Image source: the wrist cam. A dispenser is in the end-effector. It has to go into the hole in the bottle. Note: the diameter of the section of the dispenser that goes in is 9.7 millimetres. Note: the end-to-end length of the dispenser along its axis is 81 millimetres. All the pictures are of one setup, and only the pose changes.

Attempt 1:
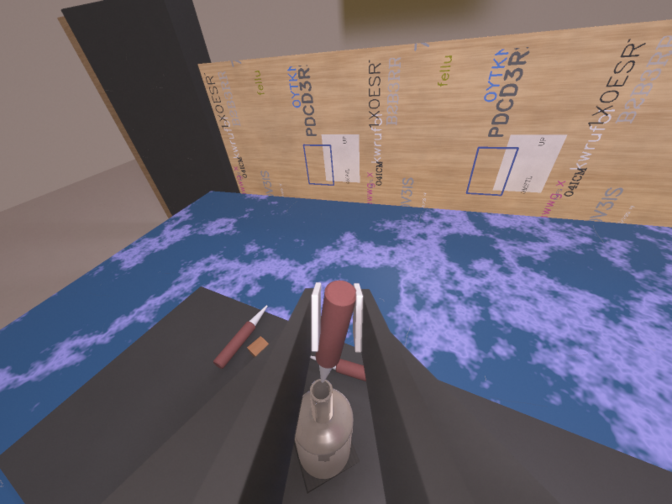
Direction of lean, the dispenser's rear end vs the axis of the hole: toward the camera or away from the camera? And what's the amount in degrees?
5 degrees toward

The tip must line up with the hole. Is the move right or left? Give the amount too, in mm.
1 mm left

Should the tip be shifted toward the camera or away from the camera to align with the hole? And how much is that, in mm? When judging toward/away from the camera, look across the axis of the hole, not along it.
3 mm toward

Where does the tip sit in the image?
[322, 380]

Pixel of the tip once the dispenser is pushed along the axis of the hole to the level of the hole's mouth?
[322, 383]

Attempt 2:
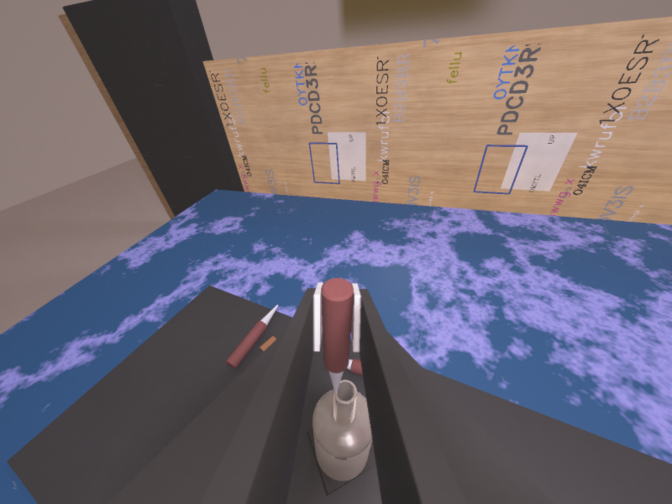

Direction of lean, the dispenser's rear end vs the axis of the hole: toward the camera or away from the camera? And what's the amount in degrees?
0 degrees

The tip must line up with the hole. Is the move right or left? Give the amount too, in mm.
5 mm right

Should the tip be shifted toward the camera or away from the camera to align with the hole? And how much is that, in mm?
0 mm

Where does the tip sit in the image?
[335, 390]

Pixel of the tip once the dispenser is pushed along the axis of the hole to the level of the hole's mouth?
[335, 390]

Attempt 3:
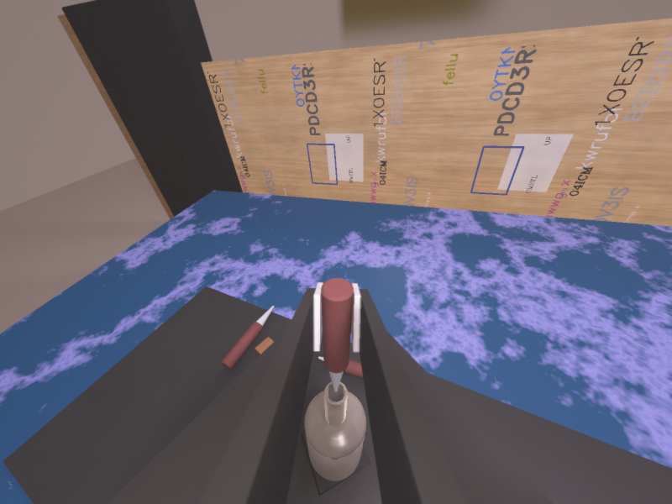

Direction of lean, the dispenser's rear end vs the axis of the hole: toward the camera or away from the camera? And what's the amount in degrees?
0 degrees

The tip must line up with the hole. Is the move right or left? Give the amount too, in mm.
0 mm

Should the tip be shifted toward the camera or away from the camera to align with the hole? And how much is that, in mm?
0 mm

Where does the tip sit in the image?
[335, 390]

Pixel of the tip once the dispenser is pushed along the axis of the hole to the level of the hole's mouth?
[335, 392]

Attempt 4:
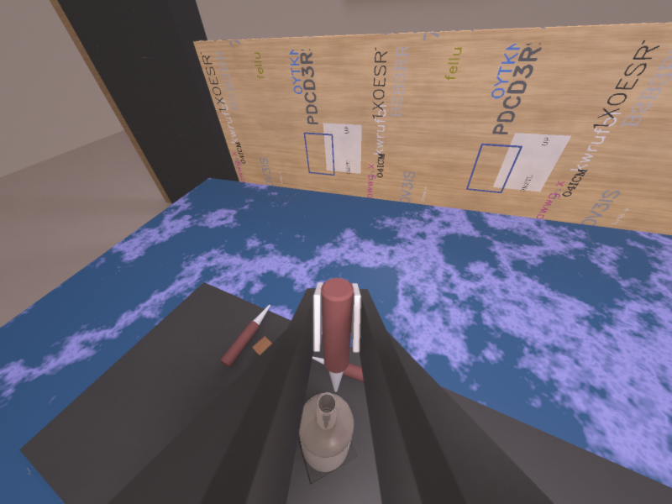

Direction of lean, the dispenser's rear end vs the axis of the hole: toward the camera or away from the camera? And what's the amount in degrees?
4 degrees away

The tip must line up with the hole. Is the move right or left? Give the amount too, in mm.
5 mm left

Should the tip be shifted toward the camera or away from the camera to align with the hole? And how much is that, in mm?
1 mm away

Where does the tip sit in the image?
[335, 390]

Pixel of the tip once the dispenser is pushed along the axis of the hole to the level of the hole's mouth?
[334, 405]

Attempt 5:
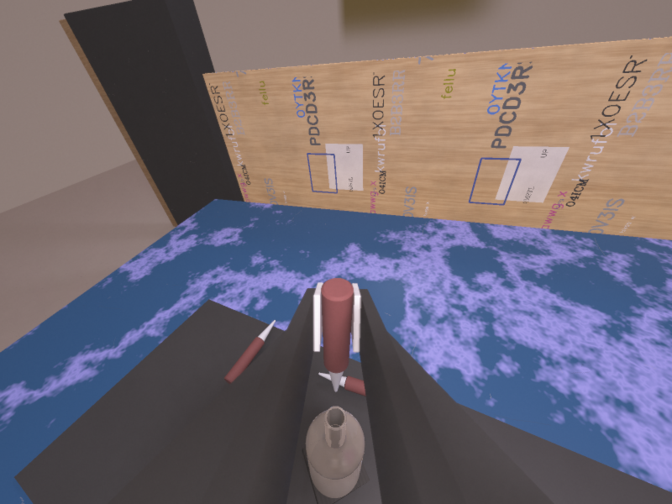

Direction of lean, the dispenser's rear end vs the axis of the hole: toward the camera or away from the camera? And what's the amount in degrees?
0 degrees

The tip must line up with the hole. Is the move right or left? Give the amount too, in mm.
0 mm

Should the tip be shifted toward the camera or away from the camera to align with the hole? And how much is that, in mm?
6 mm toward

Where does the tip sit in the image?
[335, 390]

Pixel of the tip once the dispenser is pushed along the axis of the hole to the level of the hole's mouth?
[335, 407]

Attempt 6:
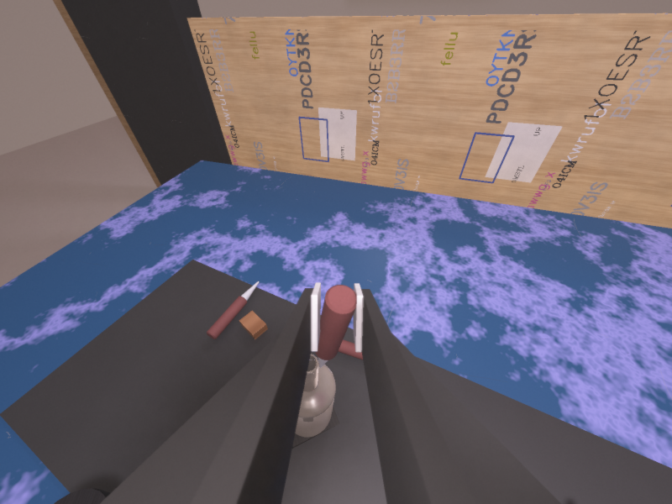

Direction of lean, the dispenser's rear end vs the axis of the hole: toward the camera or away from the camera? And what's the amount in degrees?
7 degrees toward

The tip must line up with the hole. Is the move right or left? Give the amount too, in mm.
8 mm left

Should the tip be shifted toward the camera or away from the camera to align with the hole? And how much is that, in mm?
6 mm away

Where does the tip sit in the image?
[320, 366]

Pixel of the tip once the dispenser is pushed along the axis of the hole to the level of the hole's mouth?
[320, 372]

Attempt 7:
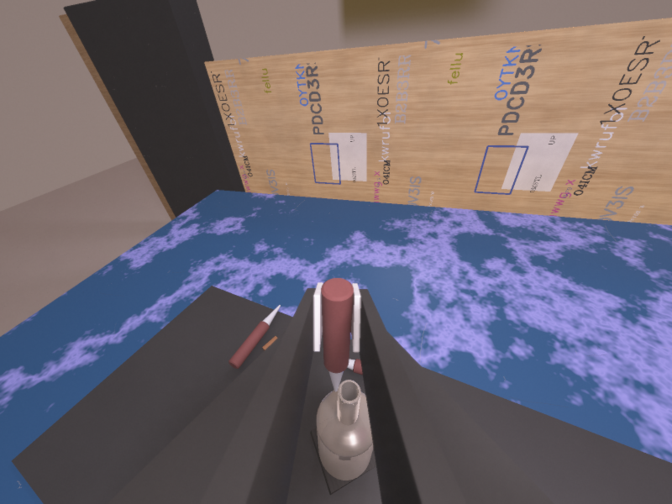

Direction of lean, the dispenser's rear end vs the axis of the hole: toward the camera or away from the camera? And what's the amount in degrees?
0 degrees

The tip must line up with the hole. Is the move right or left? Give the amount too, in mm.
8 mm right

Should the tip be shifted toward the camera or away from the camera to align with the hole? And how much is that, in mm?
1 mm away

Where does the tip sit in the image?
[335, 390]

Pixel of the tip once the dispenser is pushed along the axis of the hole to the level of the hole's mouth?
[335, 391]

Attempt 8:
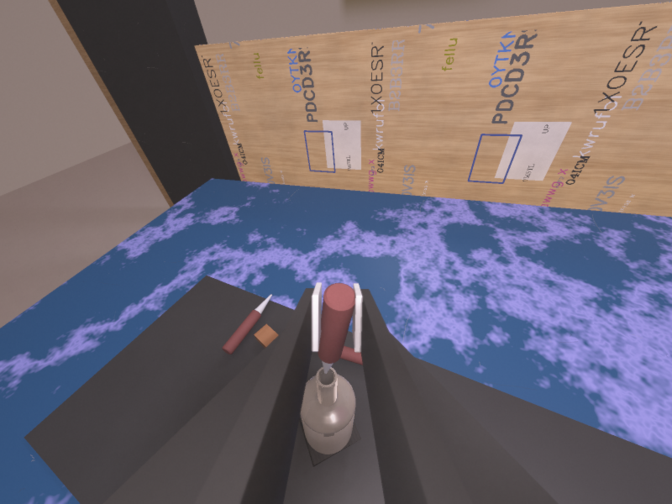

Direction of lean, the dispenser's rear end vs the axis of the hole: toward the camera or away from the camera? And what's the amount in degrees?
7 degrees toward

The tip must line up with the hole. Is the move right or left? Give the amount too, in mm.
0 mm

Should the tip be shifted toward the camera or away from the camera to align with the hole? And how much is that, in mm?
1 mm away

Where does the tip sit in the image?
[325, 371]

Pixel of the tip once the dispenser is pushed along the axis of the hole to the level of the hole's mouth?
[326, 378]
